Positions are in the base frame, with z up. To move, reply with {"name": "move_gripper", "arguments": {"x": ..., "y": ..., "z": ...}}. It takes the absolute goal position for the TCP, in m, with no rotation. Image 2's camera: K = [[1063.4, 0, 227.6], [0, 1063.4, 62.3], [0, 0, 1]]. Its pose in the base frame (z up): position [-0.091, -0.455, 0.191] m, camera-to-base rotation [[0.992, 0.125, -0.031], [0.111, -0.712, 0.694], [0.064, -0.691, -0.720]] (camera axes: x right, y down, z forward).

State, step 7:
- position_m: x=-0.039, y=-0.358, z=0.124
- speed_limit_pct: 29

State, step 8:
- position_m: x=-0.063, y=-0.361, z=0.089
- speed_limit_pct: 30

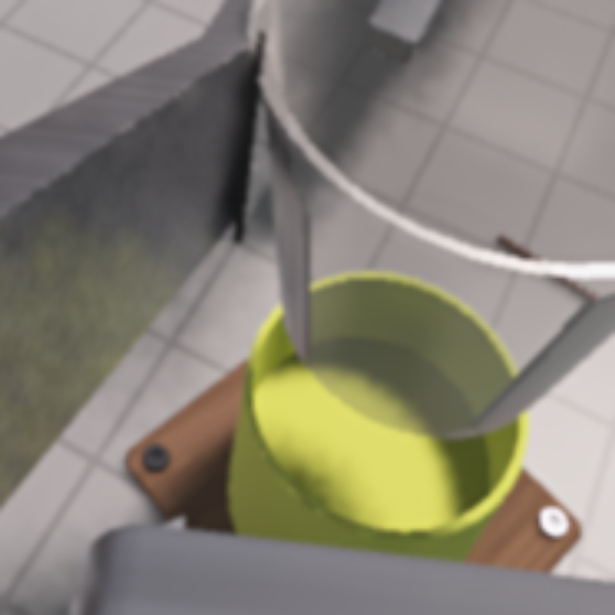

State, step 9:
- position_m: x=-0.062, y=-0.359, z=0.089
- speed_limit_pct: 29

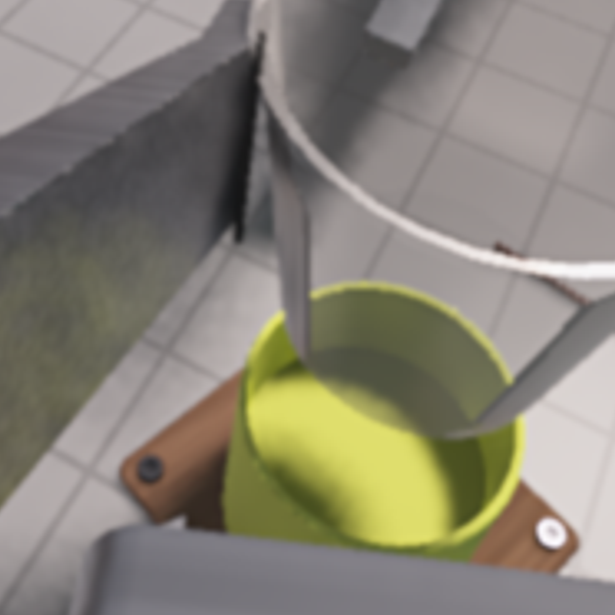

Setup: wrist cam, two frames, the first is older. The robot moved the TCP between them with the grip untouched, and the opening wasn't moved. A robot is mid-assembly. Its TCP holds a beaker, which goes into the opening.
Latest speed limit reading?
29%
